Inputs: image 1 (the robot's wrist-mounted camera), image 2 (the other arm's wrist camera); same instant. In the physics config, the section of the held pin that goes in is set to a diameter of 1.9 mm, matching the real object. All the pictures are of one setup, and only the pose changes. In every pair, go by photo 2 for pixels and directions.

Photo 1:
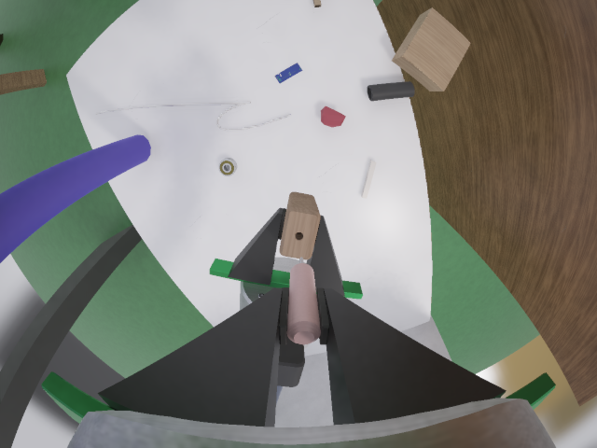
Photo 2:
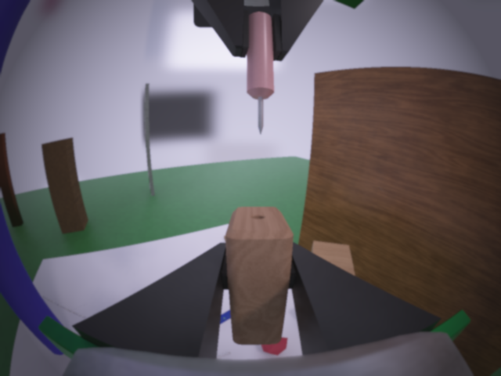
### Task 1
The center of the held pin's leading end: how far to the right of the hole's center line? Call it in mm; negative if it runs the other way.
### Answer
0.8
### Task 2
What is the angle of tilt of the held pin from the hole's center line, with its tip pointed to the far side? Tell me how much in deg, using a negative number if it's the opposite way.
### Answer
0
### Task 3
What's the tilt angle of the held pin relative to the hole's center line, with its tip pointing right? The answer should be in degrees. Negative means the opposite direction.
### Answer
0
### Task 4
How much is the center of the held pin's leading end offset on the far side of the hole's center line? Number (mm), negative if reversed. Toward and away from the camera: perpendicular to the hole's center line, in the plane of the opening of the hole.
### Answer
0.8
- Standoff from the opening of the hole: 28.4 mm

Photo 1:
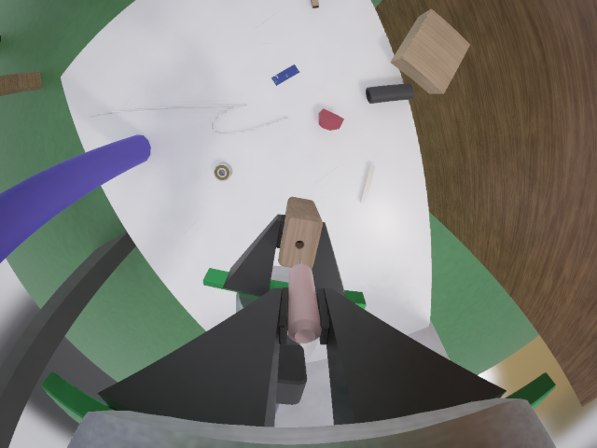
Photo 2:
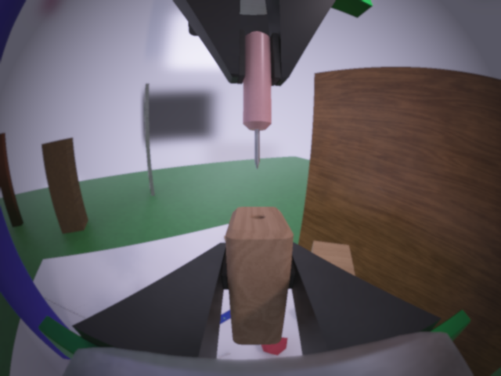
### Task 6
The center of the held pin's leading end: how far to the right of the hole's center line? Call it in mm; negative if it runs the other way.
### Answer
-0.4
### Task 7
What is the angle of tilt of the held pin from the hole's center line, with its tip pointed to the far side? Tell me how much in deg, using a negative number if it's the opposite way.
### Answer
0
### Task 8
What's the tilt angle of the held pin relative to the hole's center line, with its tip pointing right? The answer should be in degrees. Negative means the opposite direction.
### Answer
0
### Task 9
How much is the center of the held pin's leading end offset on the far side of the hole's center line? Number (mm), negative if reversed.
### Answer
-0.4
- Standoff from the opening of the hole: 16.6 mm

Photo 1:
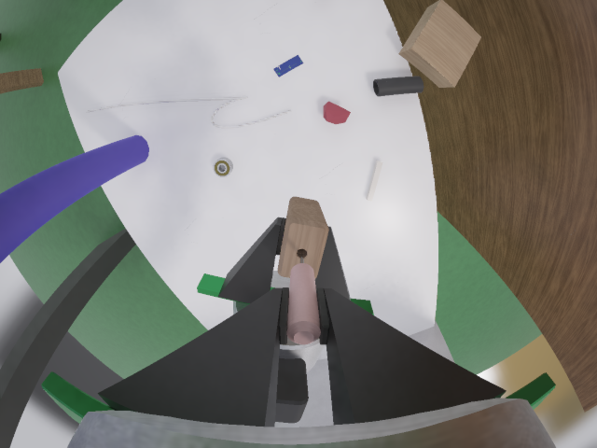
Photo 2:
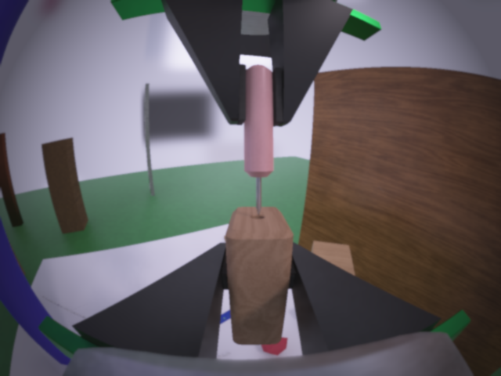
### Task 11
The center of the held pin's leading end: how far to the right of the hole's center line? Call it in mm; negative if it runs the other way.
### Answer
0.3
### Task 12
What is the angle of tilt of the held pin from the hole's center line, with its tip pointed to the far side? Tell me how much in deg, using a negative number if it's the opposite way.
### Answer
0
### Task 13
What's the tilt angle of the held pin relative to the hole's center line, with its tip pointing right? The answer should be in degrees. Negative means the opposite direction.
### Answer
0
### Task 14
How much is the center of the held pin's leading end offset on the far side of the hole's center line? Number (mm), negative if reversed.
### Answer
-1.2
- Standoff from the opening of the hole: 0.8 mm

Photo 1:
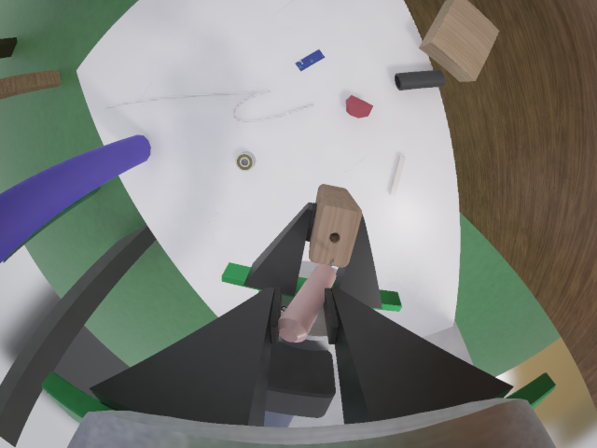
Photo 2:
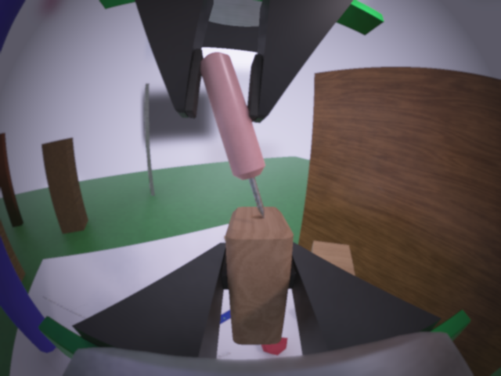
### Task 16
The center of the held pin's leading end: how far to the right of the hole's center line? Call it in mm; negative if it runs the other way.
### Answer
2.0
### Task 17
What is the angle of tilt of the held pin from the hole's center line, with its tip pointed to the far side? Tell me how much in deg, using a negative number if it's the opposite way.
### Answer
5
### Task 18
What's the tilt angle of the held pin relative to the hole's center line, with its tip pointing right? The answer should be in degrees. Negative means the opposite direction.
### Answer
17
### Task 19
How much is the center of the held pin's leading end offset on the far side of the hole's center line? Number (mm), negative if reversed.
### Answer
-9.1
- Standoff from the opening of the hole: 2.1 mm

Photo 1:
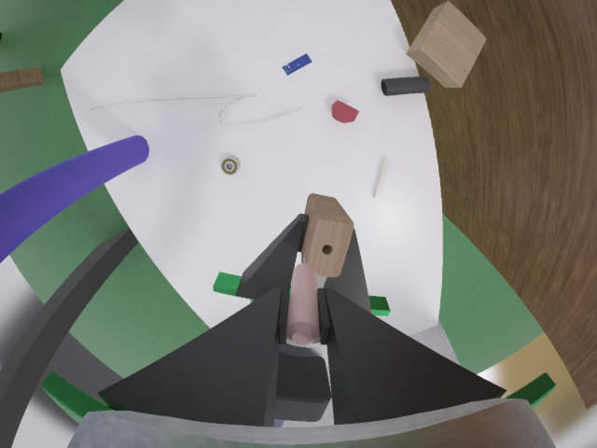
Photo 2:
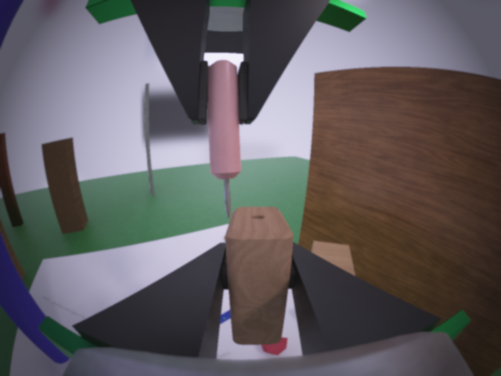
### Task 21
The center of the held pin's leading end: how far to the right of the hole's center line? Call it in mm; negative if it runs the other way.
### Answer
-9.8
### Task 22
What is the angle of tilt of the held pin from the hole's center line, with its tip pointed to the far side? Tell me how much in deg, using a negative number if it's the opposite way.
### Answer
1
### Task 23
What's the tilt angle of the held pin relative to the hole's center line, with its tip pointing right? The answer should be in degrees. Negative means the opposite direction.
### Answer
2
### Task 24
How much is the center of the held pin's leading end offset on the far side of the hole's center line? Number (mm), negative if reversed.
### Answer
-4.6
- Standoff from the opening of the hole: 0.7 mm

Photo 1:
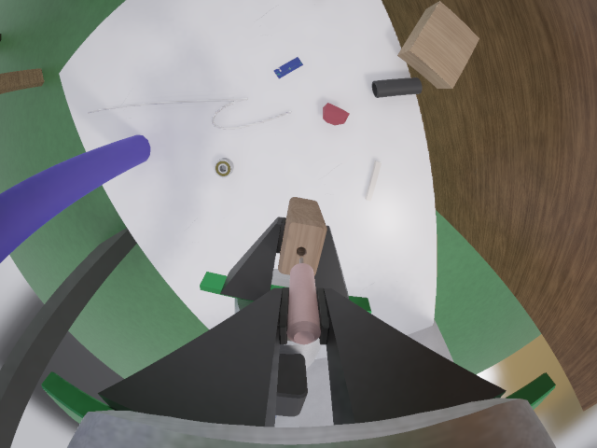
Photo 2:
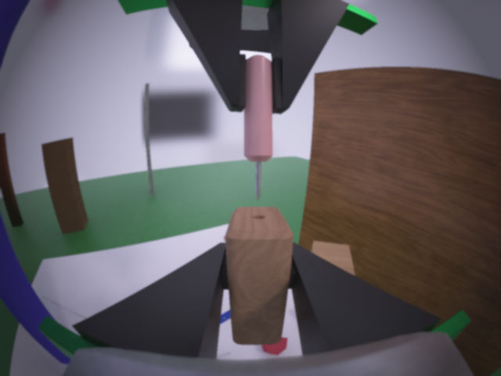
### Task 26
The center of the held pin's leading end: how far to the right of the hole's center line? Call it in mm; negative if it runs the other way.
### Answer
0.0
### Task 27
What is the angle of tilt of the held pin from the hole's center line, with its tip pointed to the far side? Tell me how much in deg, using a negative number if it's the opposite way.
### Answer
0
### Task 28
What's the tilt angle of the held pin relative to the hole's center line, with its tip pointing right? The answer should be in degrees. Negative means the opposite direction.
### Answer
0
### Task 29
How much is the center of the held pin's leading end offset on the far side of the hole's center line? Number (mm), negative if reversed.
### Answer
0.0
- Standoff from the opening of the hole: 5.7 mm
